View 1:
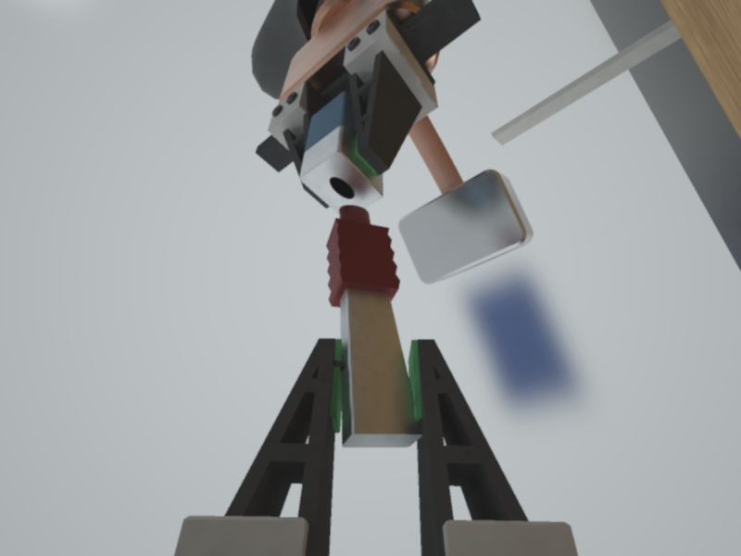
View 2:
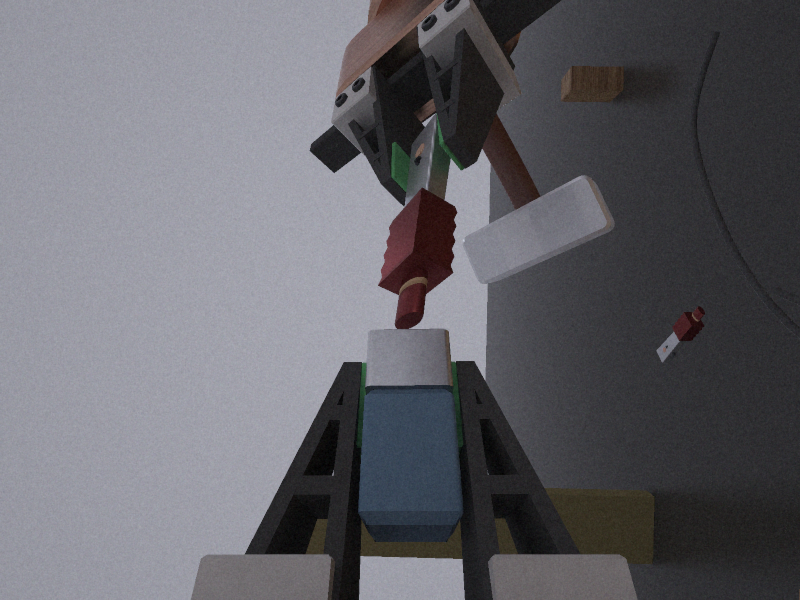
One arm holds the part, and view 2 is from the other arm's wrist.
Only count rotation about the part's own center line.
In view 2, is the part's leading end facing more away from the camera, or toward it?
toward
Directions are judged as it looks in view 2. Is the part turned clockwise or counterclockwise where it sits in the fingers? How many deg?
19 degrees counterclockwise
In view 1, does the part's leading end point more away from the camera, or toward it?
away
